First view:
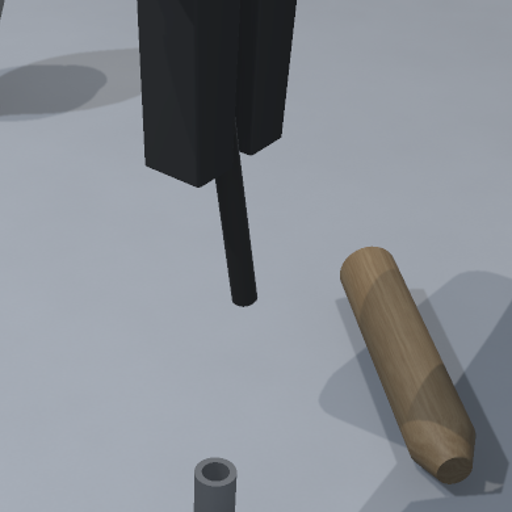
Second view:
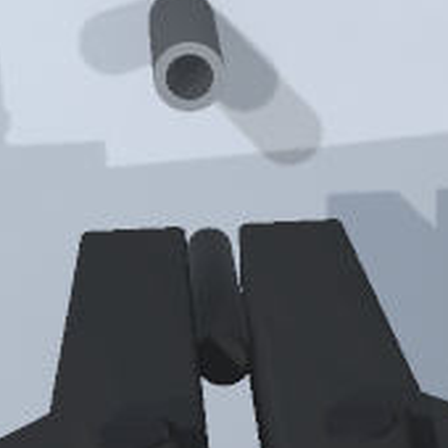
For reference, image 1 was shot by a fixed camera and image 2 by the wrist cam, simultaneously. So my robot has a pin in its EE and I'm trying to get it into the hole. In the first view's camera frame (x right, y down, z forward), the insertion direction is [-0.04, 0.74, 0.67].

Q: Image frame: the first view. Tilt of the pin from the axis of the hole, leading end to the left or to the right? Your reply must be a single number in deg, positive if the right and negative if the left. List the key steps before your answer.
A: Leading end at [245, 301]
20 mm back along its center line: [230, 193]
If it were straight, that would be at [250, 197]
The difference has a component of 19.5 px to the left
At about 6.21 px/mm, that's 19.5 / 6.21 = 3.1 mm
Its rear end leans asin(3.1 / 20) = 9° that way, so its leading end points to the right
Final answer: +9
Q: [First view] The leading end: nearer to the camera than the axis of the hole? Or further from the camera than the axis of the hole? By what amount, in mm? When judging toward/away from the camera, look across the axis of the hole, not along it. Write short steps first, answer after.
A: The first view: leading end at [245, 301], hole at [215, 471]
The second view: leading end at [209, 248], hole at [189, 77]
Let g be the gap along the axis, d the offset away from the first view's camera, and s the offset to the right in the first view
s ≈ 4.2 mm
In the first view it looks 29.4 mm out along the axis: 0.73 g + 0.68 d - 0.01 s = 29.4
In the second view it looks -0.5 mm across the axis (right is positive): 0.87 d + 0.49 s = -0.5
Solving: g = 43.1 mm, d = -2.9 mm
Final answer: 2.9 mm nearer
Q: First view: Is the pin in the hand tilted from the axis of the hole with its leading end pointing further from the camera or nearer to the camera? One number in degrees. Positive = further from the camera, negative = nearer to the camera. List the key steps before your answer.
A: If it were straight, the pin would be seen about 56° from end-on
It's seen about 61° from end-on
Its rear end leans 61 - 56 = 5° further from the camera, so its leading end points nearer to the camera
Final answer: -5
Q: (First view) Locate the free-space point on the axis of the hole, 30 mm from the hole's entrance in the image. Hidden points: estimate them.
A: [219, 351]
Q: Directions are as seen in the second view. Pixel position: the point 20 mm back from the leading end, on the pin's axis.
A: [214, 289]
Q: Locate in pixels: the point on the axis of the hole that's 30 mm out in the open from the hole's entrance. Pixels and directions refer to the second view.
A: [201, 157]
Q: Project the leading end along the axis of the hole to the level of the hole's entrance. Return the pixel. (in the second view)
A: [191, 118]
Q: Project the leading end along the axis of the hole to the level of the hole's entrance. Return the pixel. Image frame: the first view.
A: [236, 482]
